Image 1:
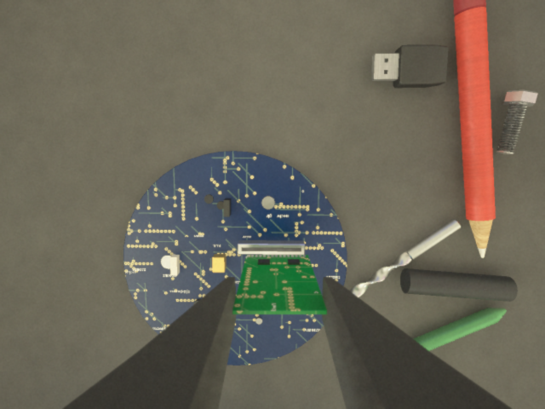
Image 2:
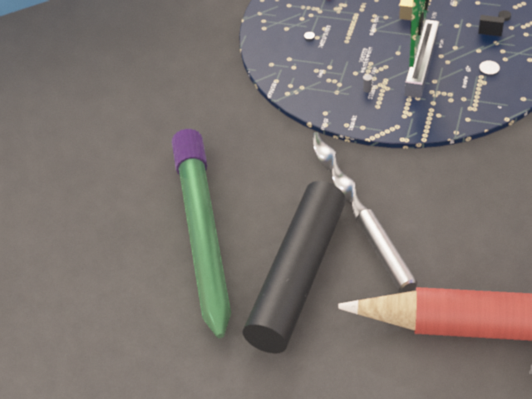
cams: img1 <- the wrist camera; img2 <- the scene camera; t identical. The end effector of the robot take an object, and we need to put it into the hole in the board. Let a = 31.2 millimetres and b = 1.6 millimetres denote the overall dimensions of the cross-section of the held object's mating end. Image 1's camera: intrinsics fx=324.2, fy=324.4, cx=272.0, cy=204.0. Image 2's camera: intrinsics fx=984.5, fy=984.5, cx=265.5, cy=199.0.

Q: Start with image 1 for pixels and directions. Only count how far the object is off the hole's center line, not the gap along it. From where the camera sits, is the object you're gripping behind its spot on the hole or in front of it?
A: Behind
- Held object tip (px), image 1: [277, 256]
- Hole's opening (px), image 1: [271, 249]
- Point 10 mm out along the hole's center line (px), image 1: [271, 255]
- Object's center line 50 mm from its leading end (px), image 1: [279, 300]
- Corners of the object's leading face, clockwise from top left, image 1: [246, 254], [307, 254], [307, 257], [246, 257]
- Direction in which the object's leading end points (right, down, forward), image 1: [0.00, -0.16, 0.99]
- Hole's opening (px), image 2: [422, 50]
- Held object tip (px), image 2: [418, 39]
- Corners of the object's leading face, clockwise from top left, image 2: [423, 12], [428, 12], [413, 68], [409, 67]
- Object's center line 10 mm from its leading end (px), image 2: [420, 16]
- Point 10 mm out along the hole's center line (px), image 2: [424, 28]
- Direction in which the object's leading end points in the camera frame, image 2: [0.06, 0.67, 0.74]
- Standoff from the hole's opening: 0.0072 m
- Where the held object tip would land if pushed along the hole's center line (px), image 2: [417, 55]
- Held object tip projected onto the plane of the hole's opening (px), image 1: [276, 251]
